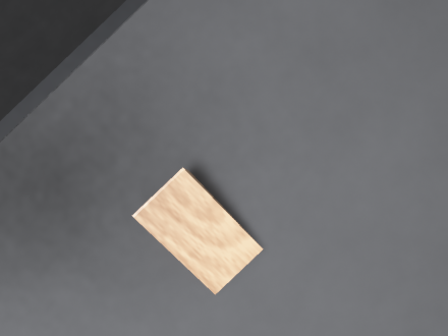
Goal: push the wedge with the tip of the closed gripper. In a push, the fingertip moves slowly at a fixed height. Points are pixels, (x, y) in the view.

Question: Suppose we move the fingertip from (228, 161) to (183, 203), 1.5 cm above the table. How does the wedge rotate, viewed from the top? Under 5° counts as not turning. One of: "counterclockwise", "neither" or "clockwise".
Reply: counterclockwise
